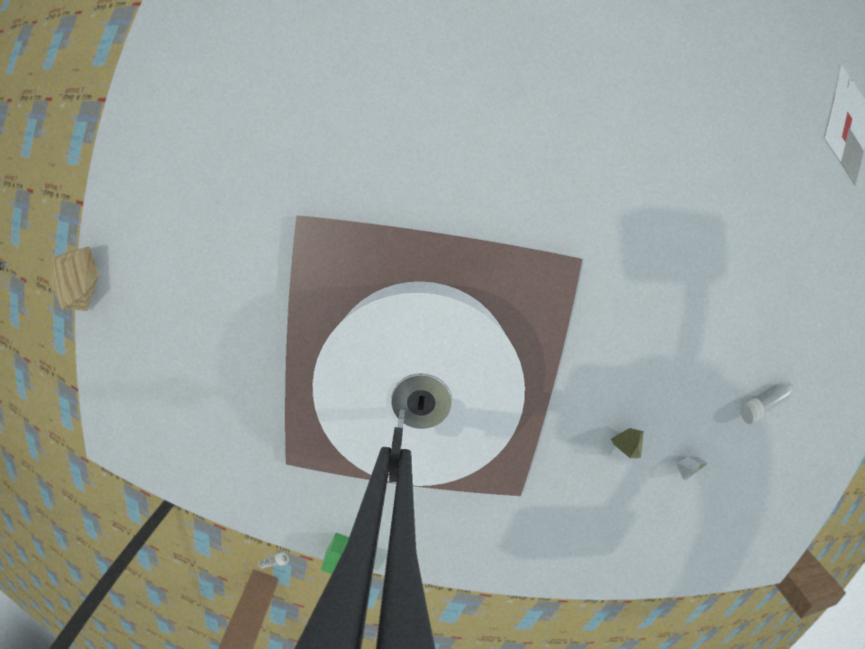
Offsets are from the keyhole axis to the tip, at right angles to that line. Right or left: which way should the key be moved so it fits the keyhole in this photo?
right
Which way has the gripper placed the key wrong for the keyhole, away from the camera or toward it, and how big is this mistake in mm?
Away from the camera, 5.2 mm.
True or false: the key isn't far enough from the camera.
False
